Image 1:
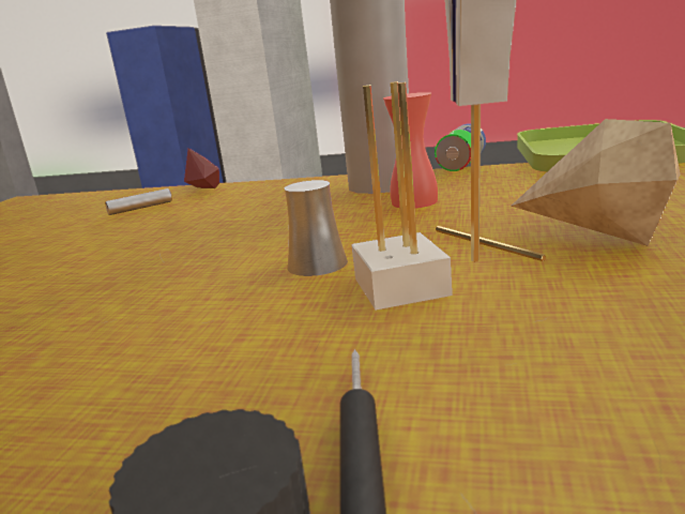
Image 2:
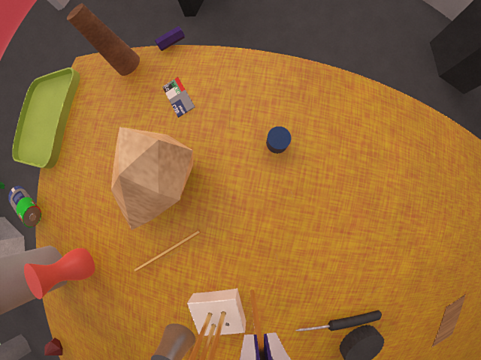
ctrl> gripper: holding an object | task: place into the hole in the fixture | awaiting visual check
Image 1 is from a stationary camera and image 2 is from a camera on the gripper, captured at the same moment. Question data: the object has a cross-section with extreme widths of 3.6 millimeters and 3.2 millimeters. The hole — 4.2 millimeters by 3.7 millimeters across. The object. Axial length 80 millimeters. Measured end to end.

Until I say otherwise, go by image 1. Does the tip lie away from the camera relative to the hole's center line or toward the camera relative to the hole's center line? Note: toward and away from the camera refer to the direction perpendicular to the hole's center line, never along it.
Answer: Toward
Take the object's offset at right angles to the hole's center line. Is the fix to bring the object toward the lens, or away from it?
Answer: Away from the lens, 16 mm.
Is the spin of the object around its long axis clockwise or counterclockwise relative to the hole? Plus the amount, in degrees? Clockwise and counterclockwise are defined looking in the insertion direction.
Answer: Hard to tell from this view: probably between 30.0° clockwise and 23.0° counterclockwise. A closer look or another angle would help.
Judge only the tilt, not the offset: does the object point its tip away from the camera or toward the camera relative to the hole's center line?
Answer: Away
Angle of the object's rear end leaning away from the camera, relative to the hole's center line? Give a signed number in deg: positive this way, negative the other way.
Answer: -4.4
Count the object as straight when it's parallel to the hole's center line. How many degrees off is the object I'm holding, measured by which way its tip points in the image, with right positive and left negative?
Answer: -1.6°
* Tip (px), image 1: (475, 260)
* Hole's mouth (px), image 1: (388, 257)
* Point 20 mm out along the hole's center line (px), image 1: (385, 215)
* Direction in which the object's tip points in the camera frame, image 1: [0.09, 0.91, 0.41]
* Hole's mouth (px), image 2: (227, 324)
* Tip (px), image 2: (252, 291)
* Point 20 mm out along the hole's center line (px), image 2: (223, 339)
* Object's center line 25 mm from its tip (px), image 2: (254, 307)
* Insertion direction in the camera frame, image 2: [0.07, 0.06, 1.00]
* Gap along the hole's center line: 0.002 m
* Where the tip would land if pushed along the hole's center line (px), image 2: (252, 290)
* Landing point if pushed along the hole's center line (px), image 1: (475, 264)
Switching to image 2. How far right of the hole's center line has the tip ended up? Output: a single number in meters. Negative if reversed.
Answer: +0.015
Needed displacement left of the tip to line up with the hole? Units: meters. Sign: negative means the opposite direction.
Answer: +0.015
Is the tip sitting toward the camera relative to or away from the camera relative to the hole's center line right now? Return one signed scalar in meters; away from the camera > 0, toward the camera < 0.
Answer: -0.038
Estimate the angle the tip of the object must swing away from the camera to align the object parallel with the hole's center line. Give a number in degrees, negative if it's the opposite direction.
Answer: -1.7
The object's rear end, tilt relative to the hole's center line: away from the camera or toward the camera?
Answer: Toward
